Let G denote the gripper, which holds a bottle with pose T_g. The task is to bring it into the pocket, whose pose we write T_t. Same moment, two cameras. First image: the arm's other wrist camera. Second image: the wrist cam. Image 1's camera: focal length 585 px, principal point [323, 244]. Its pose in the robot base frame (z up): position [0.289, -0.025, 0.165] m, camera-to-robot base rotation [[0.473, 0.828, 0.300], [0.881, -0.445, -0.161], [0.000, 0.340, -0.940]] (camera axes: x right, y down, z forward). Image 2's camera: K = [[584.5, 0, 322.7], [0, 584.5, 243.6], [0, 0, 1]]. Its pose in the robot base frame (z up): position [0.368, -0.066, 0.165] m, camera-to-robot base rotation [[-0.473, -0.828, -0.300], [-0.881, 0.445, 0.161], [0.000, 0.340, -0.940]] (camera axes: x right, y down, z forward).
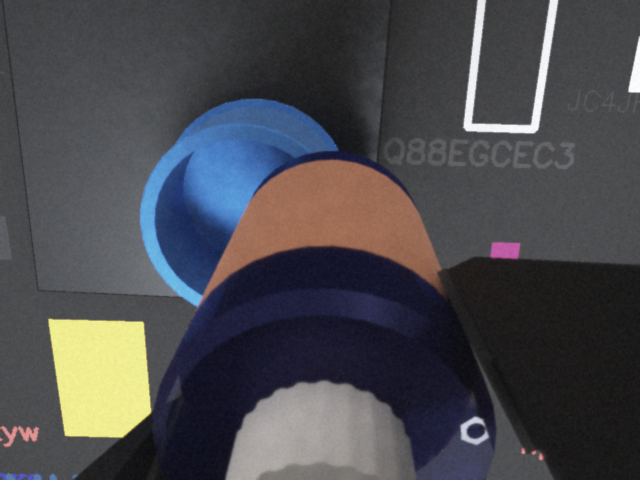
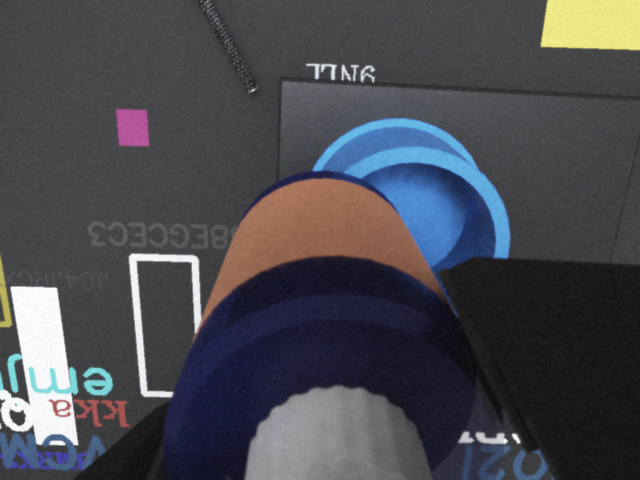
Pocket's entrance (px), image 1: [243, 227]
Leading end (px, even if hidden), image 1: [331, 236]
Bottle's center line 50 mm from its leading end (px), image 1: [326, 359]
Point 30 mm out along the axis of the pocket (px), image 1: [221, 279]
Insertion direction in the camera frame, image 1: [0.00, -0.34, 0.94]
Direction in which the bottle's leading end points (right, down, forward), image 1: [0.03, -0.36, 0.93]
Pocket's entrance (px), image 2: [408, 248]
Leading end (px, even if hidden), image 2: [321, 254]
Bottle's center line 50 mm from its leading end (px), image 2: [329, 371]
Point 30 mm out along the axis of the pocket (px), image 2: [430, 304]
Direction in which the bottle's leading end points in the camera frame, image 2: [-0.03, -0.32, 0.95]
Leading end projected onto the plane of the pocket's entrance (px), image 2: [321, 247]
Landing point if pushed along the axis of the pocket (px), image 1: [331, 228]
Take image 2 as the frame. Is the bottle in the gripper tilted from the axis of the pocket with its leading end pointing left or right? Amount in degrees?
Left, 2°
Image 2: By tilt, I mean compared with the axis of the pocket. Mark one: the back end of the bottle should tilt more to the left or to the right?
left
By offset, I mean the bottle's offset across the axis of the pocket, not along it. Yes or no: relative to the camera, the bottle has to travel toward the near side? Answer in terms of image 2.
No
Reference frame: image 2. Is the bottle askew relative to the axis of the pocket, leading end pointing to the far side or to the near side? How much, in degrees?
Far side, 1°
